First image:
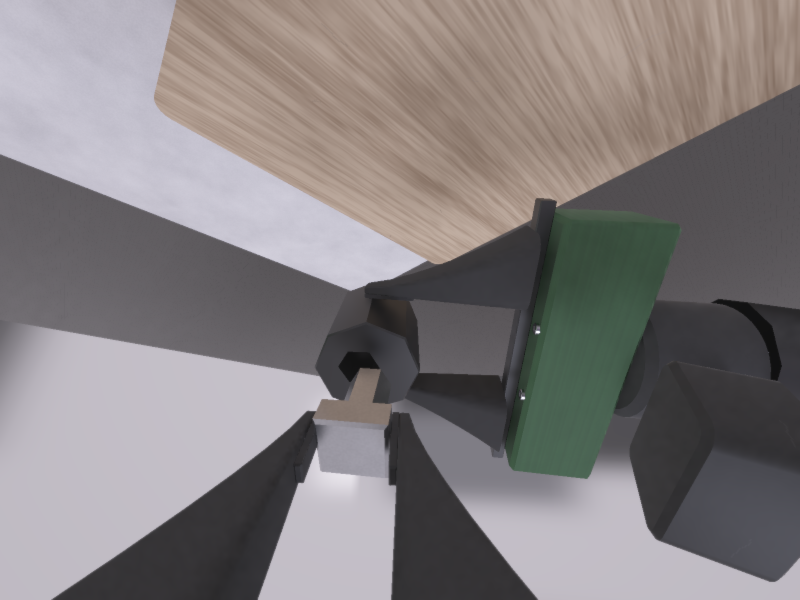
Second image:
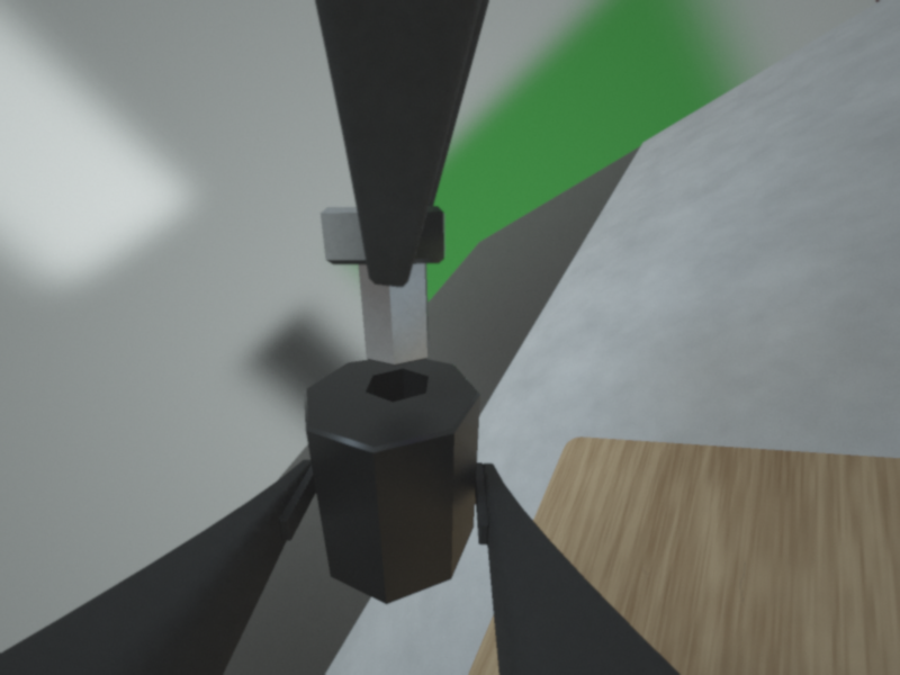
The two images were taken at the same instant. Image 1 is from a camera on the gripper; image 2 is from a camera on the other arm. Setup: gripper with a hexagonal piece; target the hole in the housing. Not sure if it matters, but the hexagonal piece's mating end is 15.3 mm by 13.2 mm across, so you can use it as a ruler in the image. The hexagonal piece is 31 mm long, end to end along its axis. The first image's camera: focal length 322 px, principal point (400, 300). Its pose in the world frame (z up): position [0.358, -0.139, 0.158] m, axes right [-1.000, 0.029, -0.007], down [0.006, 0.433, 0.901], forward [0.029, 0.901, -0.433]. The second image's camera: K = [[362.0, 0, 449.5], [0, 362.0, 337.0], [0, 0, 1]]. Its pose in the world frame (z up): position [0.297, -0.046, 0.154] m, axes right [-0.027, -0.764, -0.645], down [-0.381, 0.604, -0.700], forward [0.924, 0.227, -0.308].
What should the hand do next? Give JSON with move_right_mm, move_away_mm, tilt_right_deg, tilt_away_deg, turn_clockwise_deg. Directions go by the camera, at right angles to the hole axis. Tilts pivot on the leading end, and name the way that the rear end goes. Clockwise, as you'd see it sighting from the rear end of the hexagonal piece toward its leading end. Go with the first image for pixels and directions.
{"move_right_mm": -6.0, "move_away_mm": 2.8, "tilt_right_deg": 4, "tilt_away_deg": -2, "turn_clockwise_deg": 1}
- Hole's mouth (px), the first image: (358, 367)
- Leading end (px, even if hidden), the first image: (371, 382)
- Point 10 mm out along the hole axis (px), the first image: (355, 382)
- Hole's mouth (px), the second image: (398, 383)
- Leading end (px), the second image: (399, 353)
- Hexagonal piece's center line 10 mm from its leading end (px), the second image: (396, 310)
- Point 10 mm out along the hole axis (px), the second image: (396, 348)
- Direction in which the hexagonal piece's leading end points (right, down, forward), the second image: [0.01, 0.95, 0.30]
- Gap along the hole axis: 11.5 mm
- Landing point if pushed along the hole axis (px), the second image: (401, 397)
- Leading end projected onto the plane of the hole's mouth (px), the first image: (374, 364)
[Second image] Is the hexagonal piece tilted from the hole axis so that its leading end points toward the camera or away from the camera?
Toward
